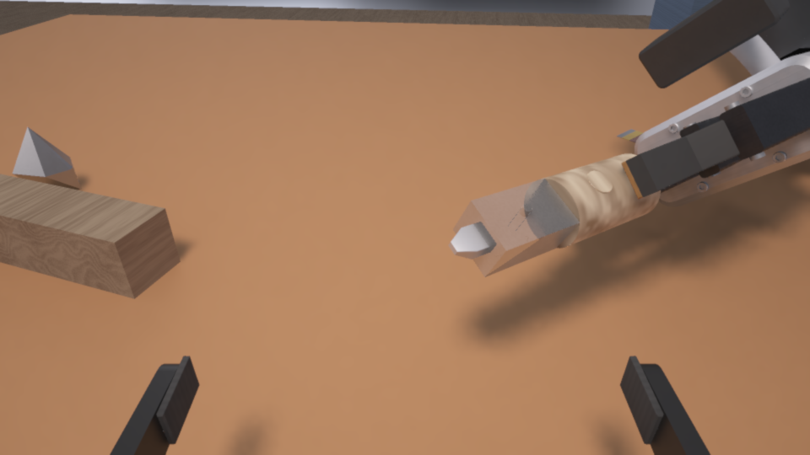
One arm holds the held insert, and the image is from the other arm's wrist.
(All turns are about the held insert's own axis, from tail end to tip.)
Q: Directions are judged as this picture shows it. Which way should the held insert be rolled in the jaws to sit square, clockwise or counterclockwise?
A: Clockwise
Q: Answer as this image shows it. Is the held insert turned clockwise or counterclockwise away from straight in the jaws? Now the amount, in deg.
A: Counterclockwise, 19 degrees
